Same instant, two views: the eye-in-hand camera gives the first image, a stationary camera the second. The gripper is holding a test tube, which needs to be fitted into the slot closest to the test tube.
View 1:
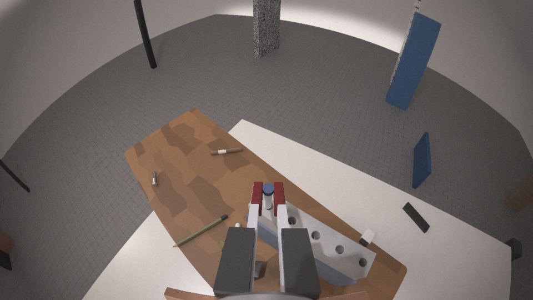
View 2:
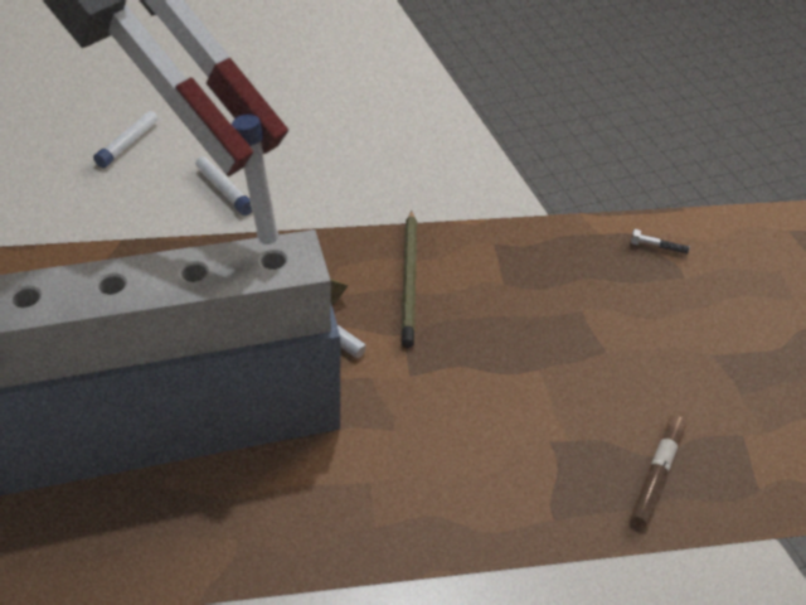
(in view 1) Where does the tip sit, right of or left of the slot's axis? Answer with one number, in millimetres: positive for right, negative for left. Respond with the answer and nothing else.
-2
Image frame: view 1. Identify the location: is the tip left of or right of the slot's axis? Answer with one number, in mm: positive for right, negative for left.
-2
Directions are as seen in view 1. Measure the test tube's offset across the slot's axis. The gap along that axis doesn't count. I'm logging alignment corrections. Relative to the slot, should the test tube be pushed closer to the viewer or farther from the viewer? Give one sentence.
It should be pushed farther from the viewer.
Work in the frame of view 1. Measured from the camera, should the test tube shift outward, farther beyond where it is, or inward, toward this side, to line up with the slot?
Outward
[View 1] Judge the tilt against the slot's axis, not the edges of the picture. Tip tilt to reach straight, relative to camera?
8° toward the camera.
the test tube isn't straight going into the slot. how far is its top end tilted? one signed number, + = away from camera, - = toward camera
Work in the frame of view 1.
-8°
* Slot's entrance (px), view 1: [269, 205]
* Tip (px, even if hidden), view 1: [267, 205]
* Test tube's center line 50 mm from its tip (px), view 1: [268, 190]
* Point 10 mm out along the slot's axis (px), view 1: [269, 202]
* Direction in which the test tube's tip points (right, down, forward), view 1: [-0.01, 0.54, 0.84]
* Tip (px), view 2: [268, 238]
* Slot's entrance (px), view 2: [273, 259]
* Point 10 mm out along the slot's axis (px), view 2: [271, 242]
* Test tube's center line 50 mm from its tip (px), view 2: [248, 138]
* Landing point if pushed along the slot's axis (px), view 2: [269, 252]
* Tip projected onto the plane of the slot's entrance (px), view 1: [267, 208]
